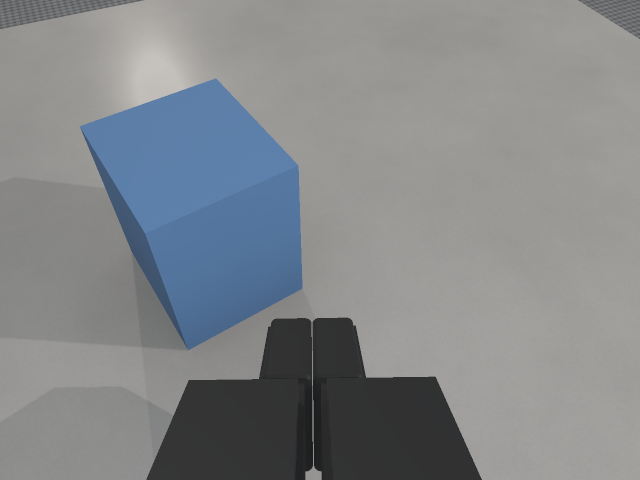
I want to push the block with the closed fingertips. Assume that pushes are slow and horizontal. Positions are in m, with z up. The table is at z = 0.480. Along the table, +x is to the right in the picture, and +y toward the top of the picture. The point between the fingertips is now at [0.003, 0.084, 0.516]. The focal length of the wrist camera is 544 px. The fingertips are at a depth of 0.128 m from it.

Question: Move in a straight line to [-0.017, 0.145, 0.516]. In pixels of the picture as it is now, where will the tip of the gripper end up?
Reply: [248, 178]

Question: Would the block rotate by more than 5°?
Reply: Yes.

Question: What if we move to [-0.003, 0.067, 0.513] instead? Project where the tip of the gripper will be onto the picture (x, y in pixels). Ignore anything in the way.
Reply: [284, 436]
